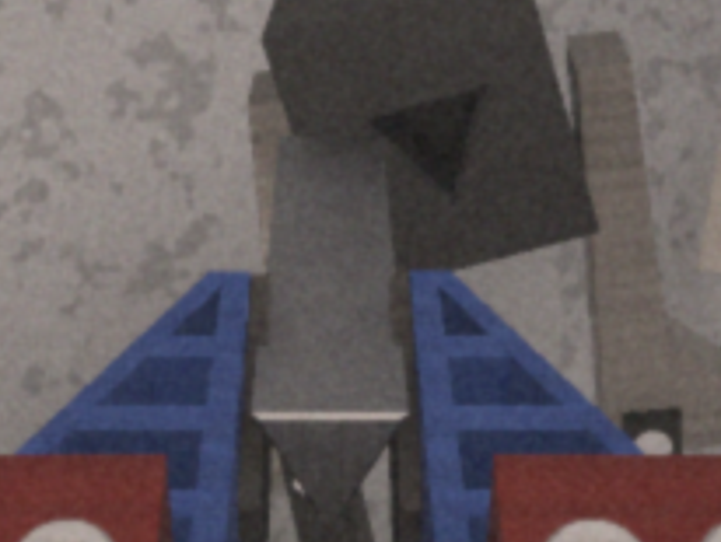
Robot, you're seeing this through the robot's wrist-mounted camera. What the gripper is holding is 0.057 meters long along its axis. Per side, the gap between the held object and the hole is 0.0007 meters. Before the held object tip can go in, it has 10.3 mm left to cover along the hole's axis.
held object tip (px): (330, 163)
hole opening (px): (433, 137)
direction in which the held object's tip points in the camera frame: [0.00, -0.27, 0.96]
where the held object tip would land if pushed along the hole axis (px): (334, 129)
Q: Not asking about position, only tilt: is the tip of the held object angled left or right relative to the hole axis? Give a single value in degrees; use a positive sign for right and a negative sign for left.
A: -3
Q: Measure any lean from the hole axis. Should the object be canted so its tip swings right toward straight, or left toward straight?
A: Right
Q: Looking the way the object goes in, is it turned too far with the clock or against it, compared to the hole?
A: With it
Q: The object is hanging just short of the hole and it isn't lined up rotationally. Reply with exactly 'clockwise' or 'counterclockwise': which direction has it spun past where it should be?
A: clockwise
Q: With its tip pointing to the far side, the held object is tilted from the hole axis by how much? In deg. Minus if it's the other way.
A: 1
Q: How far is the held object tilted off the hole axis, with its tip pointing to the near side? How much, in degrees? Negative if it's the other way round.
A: -1
